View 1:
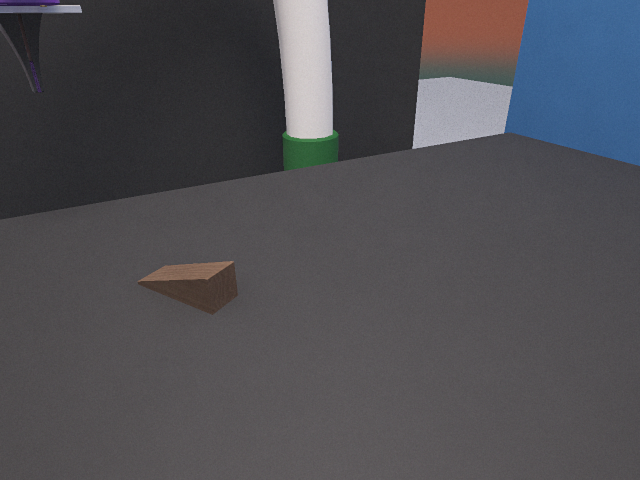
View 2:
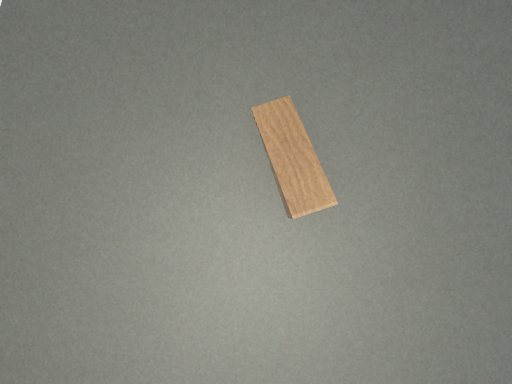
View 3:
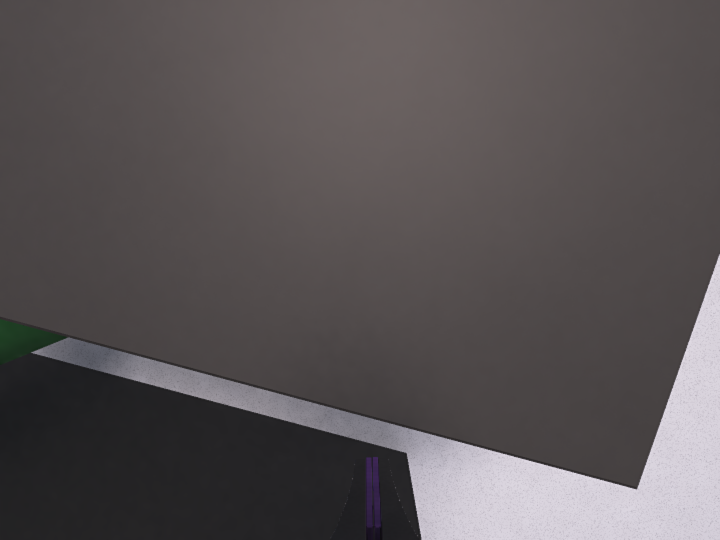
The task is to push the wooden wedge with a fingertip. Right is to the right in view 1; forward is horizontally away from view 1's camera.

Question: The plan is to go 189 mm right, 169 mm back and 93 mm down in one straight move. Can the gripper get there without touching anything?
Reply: Yes
